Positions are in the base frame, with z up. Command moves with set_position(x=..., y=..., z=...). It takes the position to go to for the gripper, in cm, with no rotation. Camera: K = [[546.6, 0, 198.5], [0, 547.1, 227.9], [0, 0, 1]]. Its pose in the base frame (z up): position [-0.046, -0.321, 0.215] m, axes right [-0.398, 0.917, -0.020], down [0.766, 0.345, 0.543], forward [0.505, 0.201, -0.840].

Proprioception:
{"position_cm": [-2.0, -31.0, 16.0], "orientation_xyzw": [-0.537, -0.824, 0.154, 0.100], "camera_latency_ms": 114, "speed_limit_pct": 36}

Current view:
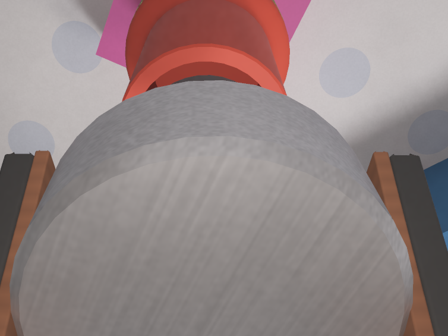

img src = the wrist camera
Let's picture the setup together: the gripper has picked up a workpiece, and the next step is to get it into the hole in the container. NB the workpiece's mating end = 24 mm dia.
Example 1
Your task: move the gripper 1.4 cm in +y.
set_position(x=-2.0, y=-29.6, z=16.0)
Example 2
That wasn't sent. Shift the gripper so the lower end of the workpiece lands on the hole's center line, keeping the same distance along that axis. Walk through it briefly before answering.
Now at [-2.0, -31.0, 16.0]
Move by [0.5, 0.2, 0.0]
x: -2.0 + 0.5 = -1.5
y: -31.0 + 0.2 = -30.8
z: 16.0 + 0.0 = 16.0
Answer: set_position(x=-1.5, y=-30.8, z=16.0)
